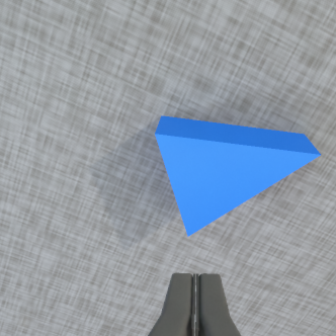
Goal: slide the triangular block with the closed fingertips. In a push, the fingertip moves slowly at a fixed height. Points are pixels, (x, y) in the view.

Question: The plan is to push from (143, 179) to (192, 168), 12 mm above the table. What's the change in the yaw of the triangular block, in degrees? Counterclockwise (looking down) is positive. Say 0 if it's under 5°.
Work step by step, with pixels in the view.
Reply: In the view, it goes mostly right.
The center of mass is at (219, 165). Projected to the push's height, it's at (218, 161).
The push's line passes through the center of mass.
Pushing right, through the center of mass, slides it with almost no turn.
Answer: 0
